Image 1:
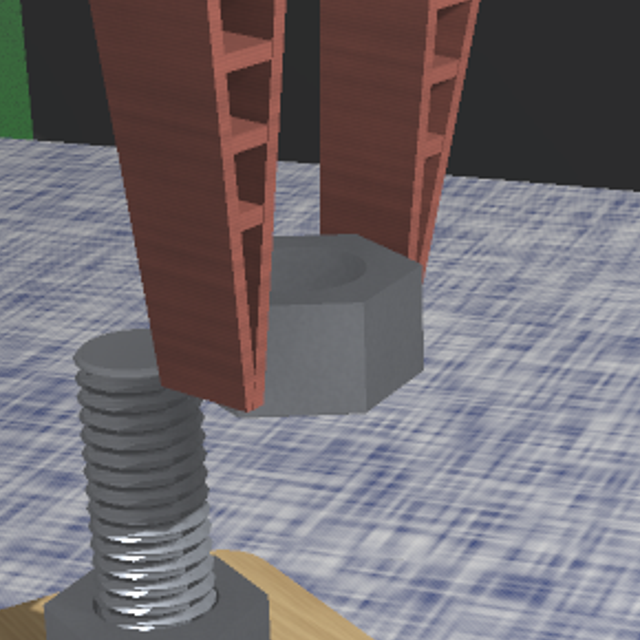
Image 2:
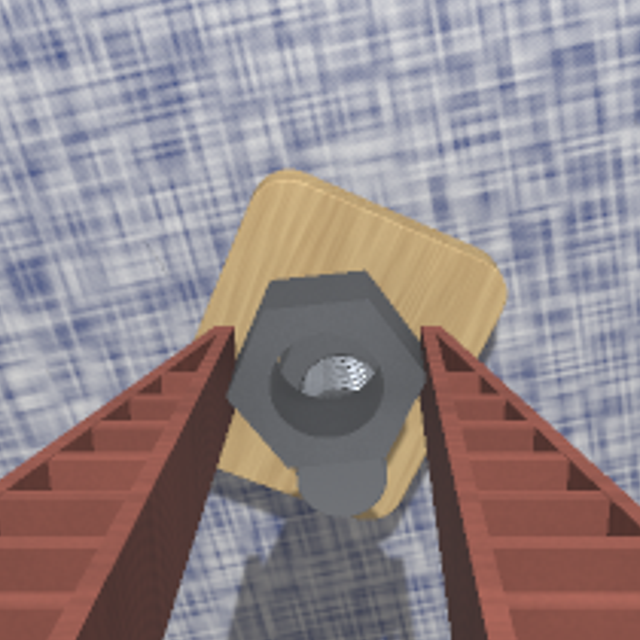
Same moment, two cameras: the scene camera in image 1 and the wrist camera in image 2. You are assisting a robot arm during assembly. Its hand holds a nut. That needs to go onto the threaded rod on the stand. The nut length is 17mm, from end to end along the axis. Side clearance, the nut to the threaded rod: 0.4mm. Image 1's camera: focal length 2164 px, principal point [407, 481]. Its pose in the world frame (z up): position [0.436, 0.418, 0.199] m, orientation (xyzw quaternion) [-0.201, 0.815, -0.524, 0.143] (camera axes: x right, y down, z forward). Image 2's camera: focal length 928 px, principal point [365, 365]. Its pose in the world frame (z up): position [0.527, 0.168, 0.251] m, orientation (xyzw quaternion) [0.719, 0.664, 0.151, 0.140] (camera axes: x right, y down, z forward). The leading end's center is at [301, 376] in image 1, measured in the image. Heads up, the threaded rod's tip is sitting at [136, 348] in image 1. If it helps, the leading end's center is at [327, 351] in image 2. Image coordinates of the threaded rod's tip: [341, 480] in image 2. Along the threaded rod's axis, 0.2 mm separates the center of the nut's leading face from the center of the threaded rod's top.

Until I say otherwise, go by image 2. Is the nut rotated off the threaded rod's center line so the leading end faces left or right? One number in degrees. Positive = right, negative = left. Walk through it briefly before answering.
Leading end at [327, 351]
10 mm back along its center line: [327, 371]
If it were straight, that would be at [327, 371]
The difference has a component of 0.3 px left
At about 5.3 px/mm, that's 0.3 / 5.3 = 0.1 mm
Its rear end leans asin(0.1 / 10) = 1° that way, so its leading end points right
Answer: 1
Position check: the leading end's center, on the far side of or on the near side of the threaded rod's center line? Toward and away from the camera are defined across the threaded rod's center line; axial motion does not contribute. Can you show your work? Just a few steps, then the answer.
Image 2: leading end at [327, 351], threaded rod at [341, 480]
Image 1: leading end at [301, 376], threaded rod at [136, 348]
Let g be the gap along the axis, d the offset away from image 2's camera, and s the offset to the right in image 2
s ≈ -2.8 mm
In image 2 it looks -25.5 mm out along the axis: 0.51 g + 0.86 d + 0.01 s = -25.5
In image 1 it looks -5.9 mm out along the axis: 0.94 g + 0.23 d - 0.26 s = -5.9
Solving: g = 0.2 mm, d = -29.8 mm
Answer: Near side
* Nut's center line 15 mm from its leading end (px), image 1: [297, 281]
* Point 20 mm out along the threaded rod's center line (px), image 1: [126, 226]
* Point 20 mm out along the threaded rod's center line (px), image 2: [342, 533]
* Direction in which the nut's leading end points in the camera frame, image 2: [-0.03, -0.40, 0.92]
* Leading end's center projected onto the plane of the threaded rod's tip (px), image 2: [327, 350]
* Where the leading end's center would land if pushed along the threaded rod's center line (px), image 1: [301, 378]
